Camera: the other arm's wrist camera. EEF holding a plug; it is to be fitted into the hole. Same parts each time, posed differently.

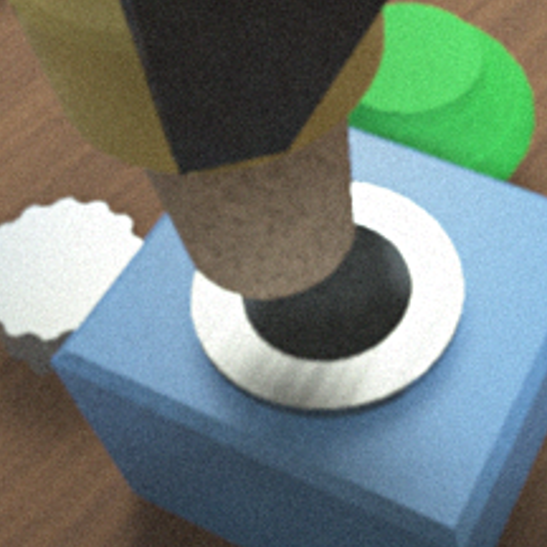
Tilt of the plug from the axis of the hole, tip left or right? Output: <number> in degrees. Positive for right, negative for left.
3

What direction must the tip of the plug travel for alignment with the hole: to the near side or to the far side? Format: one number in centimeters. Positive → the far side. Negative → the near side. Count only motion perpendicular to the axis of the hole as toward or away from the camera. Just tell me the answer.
0.08

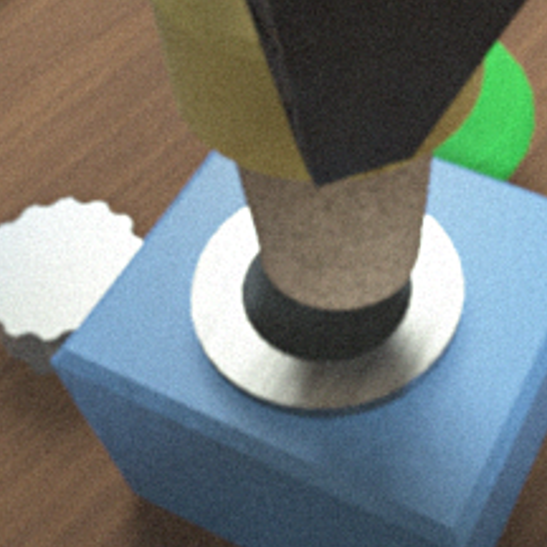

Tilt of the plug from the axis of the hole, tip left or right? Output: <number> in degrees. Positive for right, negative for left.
-1

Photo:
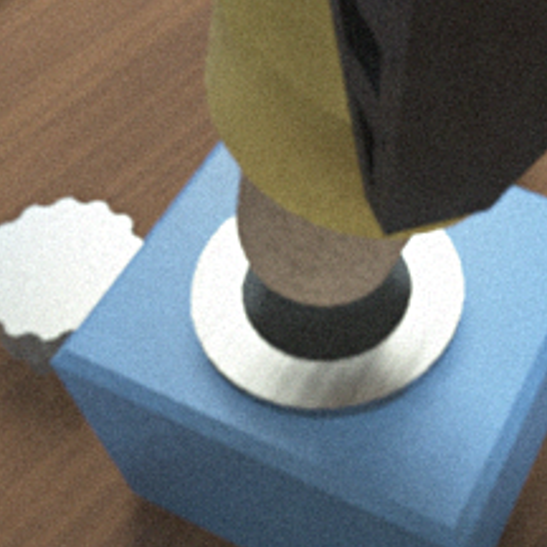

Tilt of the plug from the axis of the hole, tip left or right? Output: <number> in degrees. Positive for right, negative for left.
-13

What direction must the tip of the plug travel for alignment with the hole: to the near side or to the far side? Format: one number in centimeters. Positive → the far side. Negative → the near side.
0.00

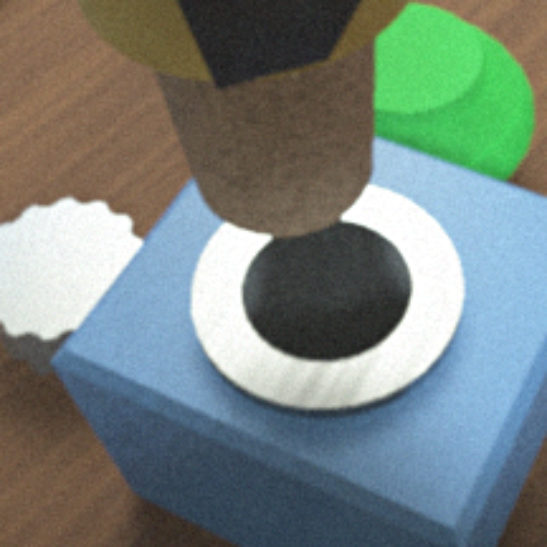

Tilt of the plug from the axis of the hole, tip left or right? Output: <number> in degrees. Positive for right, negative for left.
0

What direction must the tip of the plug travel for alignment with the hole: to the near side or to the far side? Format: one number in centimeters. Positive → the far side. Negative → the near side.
-0.17

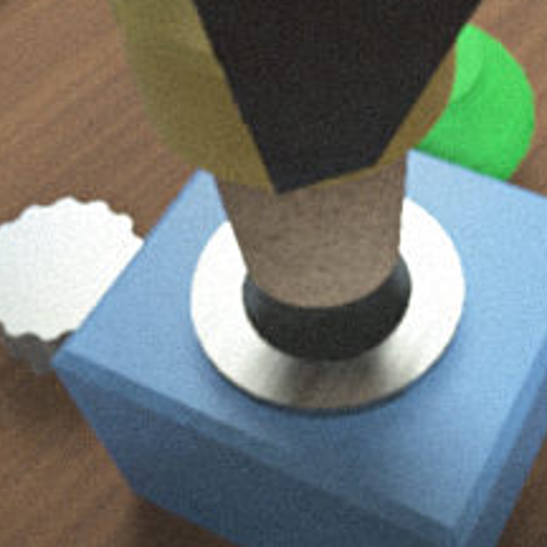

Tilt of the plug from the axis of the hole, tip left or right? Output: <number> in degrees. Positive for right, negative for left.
0

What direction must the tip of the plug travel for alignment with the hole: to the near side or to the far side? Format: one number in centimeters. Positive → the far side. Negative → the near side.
0.00

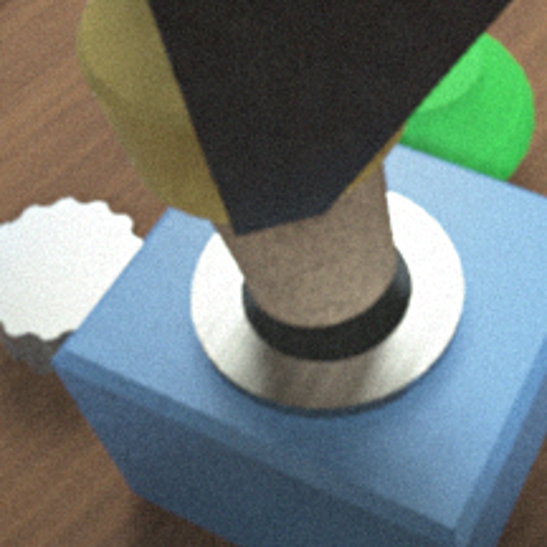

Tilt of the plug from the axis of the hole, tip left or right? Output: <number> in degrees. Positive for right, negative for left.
7

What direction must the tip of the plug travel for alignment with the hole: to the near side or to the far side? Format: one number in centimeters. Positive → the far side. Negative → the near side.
-0.25

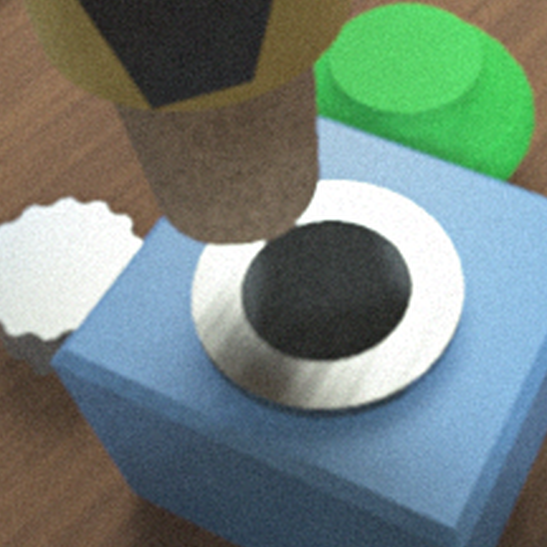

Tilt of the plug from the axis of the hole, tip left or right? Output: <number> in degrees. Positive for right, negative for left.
0

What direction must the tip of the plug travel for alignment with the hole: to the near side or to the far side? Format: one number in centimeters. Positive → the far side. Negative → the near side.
-0.76

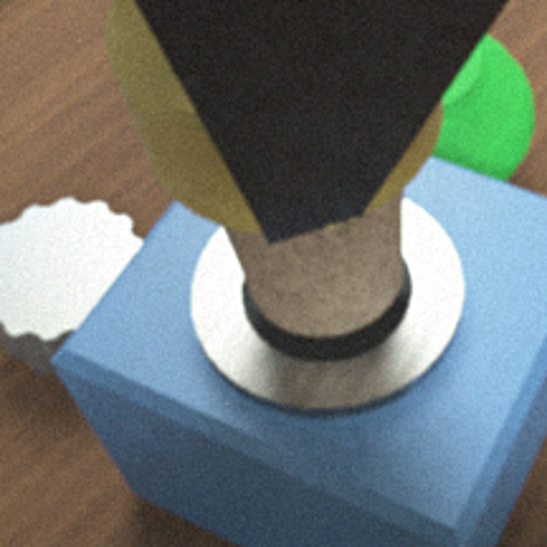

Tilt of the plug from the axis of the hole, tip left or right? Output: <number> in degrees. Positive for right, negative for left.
3

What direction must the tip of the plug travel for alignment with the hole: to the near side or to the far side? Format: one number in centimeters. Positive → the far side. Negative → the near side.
0.01
